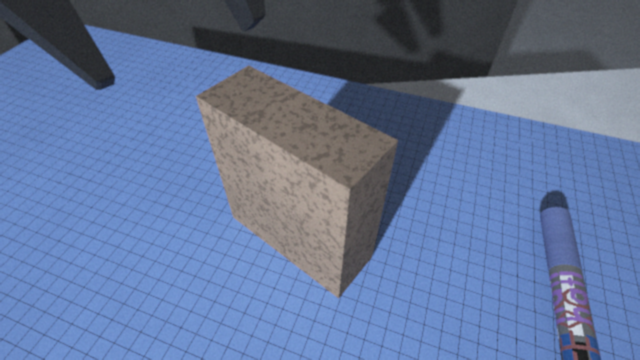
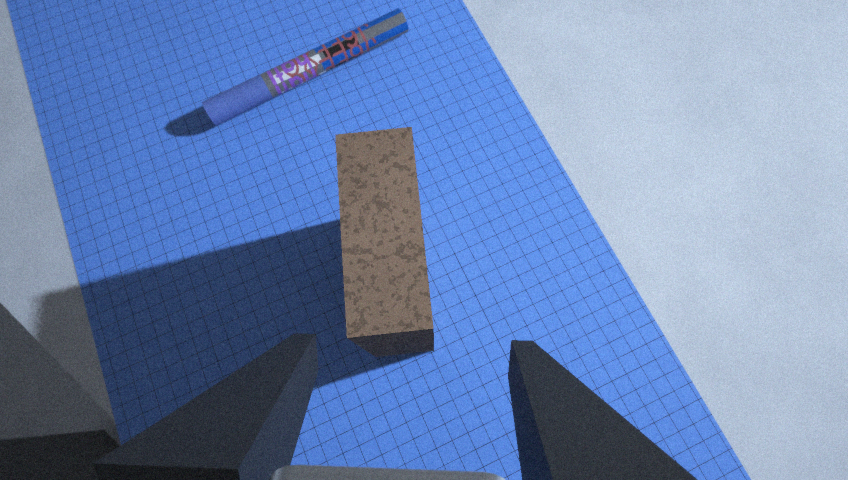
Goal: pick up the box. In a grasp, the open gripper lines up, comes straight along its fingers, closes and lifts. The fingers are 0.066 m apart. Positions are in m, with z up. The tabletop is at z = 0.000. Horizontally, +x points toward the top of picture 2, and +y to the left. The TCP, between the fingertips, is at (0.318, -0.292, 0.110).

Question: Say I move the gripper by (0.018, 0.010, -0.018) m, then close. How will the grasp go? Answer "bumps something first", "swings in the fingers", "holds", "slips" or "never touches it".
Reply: holds

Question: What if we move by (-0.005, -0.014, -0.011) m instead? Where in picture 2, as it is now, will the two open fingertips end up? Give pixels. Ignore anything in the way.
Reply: (361, 368) and (545, 374)

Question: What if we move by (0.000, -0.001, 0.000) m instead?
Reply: (319, 351) and (511, 357)

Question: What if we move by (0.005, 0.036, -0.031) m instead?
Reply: (247, 345) and (409, 350)

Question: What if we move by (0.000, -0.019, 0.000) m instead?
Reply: (371, 351) and (564, 357)
